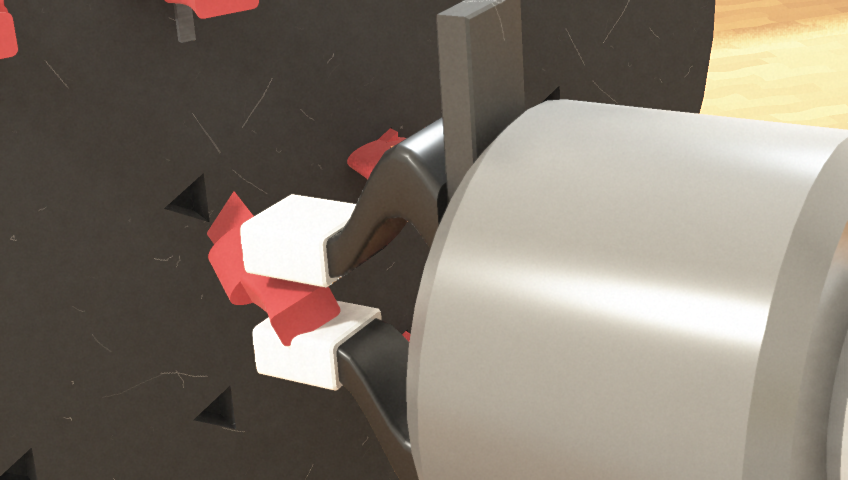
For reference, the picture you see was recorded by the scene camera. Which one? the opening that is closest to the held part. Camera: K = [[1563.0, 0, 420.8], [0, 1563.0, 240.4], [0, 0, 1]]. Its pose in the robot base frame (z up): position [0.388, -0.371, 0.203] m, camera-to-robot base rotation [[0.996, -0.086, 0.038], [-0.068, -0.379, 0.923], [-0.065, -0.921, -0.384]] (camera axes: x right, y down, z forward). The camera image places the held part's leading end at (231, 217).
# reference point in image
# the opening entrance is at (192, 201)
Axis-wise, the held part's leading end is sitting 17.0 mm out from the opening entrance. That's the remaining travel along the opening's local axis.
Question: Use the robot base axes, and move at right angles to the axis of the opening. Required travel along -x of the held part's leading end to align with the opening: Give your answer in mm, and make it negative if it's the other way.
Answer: 1.5

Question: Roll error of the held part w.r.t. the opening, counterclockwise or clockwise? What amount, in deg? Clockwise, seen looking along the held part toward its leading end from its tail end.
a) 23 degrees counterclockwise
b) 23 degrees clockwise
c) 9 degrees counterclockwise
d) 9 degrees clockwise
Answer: a

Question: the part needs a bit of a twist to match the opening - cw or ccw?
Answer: cw

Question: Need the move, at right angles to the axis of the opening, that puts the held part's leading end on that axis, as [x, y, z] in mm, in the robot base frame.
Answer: [-1.5, -0.7, -1.3]

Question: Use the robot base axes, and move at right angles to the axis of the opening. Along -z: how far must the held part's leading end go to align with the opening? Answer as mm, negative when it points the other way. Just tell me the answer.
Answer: 1.3

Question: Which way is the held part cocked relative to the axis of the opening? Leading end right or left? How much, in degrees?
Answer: Right, 4 degrees

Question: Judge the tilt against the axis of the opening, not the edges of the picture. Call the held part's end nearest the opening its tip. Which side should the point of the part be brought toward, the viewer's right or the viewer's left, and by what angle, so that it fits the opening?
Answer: The viewer's left, 4°

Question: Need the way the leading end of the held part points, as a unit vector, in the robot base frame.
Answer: [-0.36, 0.92, 0.15]

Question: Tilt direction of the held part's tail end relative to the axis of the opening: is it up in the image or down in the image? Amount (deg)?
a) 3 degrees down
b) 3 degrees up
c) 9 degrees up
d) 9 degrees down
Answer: d

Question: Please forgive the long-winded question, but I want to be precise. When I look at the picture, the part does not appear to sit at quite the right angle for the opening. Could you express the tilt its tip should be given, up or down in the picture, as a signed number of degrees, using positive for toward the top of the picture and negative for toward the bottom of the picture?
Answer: -9°

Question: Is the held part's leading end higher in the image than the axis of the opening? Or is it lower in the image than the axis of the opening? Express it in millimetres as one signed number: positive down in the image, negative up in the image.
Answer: -1.4

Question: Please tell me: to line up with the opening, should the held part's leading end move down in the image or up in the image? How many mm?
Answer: Down, 1.4 mm
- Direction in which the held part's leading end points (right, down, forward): [-0.43, -0.46, 0.78]
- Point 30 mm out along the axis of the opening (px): (251, 244)
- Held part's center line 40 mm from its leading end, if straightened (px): (320, 280)
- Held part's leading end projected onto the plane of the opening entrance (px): (198, 193)
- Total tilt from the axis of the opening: 10 degrees
